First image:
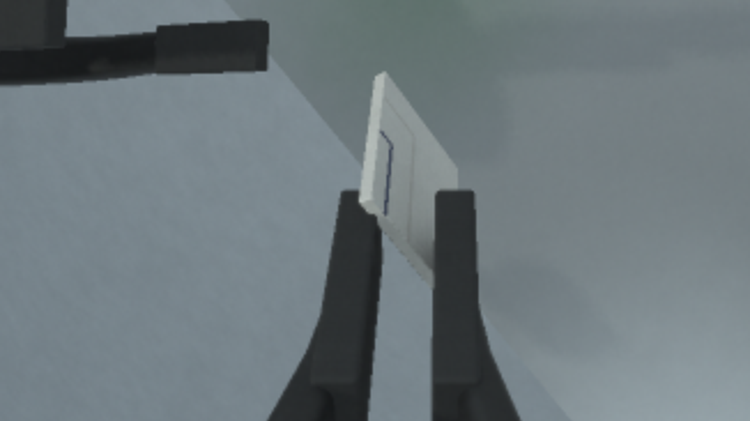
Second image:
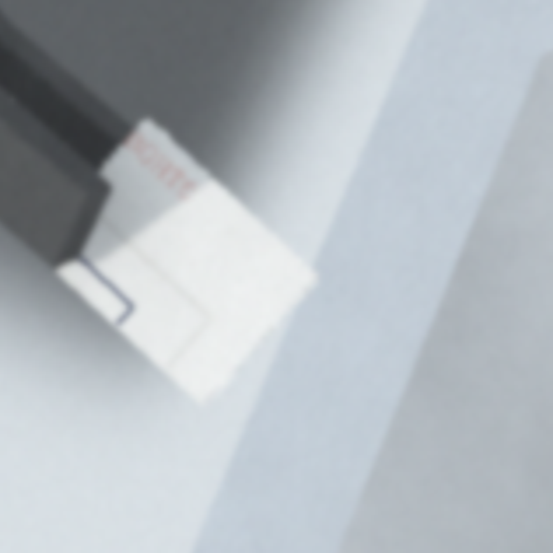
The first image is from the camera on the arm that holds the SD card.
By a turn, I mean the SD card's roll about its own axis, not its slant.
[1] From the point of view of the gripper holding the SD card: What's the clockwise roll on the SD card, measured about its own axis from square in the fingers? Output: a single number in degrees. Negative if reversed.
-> -31
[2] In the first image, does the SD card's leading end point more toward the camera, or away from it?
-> away
